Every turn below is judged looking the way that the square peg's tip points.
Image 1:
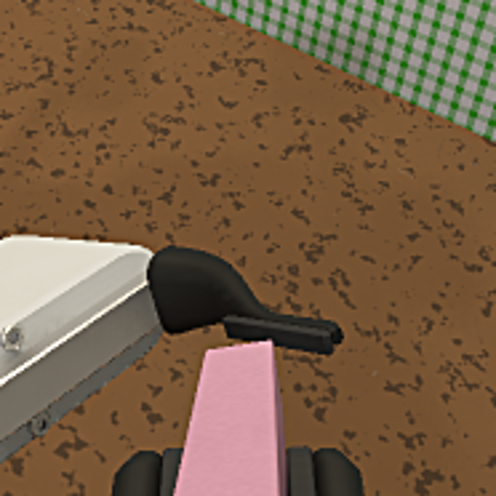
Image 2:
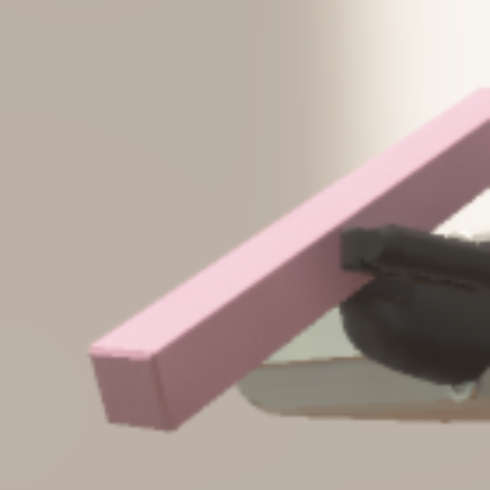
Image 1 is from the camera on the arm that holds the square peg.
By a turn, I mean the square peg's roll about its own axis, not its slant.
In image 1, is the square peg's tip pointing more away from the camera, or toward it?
away
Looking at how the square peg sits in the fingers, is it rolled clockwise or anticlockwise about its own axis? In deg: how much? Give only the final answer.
anticlockwise, 8°
